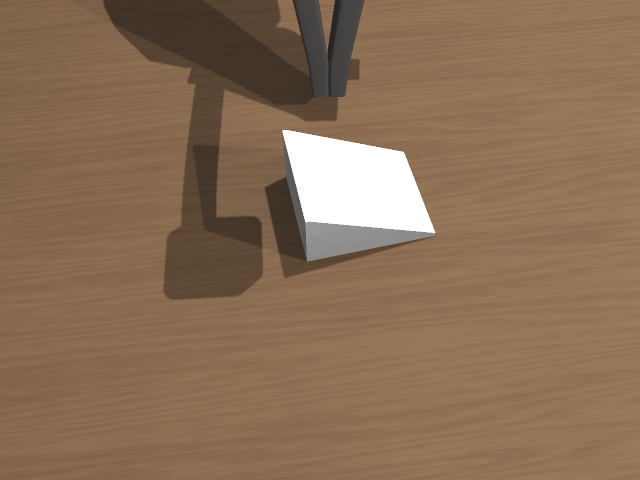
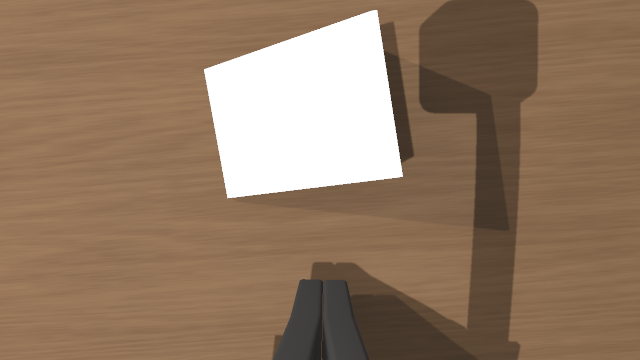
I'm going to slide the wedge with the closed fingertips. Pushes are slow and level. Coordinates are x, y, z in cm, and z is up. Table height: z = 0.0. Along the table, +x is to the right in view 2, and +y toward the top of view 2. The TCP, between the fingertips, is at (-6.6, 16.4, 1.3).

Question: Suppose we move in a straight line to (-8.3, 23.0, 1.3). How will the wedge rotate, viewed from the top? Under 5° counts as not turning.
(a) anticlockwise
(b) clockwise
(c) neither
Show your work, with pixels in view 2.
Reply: The push goes from (322, 302) to (280, 140).
In view 2, it goes mostly up.
The center of mass is at (318, 114).
The push's line passes left of the center of mass.
Pushing up, left of the center of mass, turns it clockwise.
Answer: b

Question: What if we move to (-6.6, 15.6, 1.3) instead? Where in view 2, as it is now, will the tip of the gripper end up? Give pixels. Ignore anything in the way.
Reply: (322, 320)
